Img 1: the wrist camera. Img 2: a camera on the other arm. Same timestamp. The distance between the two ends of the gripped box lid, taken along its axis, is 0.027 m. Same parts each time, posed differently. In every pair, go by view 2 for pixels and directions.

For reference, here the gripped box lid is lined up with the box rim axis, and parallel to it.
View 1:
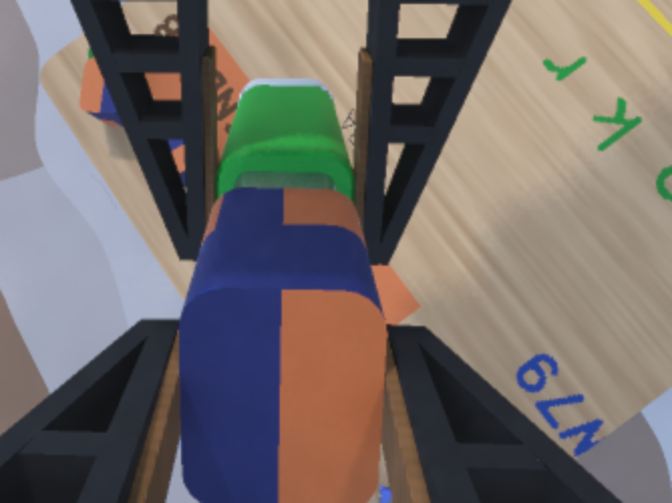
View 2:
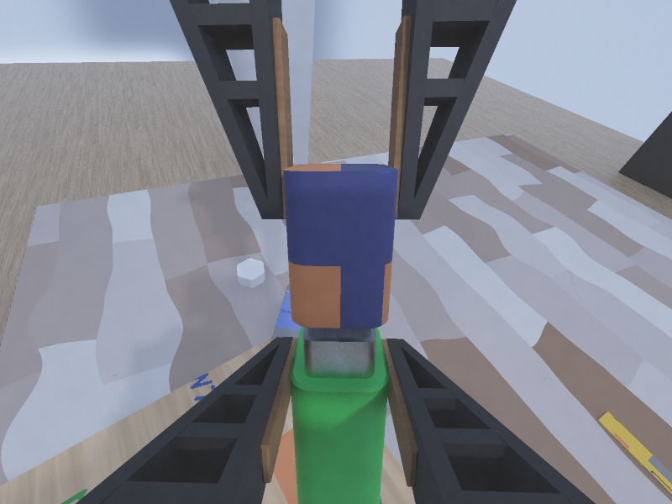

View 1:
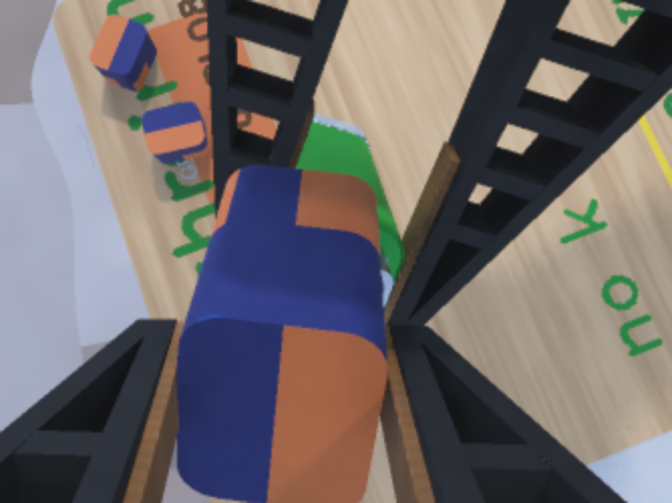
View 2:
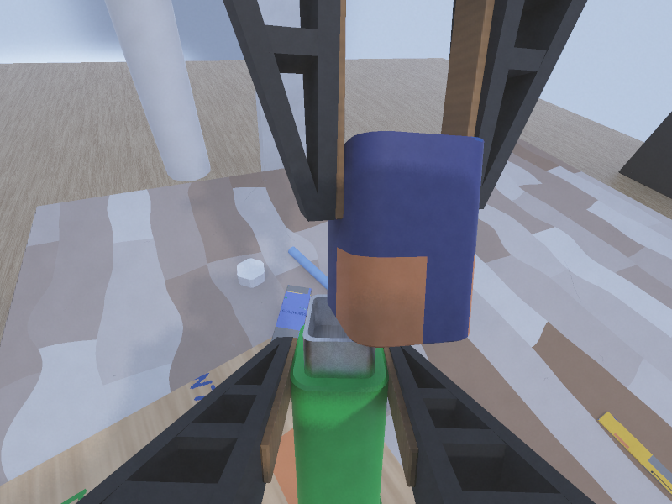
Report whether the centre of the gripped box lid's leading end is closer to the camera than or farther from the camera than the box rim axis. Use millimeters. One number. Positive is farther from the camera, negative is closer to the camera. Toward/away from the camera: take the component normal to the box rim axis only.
-11.1

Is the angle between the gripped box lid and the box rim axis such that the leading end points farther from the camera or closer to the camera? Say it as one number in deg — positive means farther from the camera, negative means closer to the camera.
-12

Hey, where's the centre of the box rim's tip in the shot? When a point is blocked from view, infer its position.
(339, 314)

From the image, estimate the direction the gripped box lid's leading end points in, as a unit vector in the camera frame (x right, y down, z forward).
[-0.01, 0.99, 0.13]
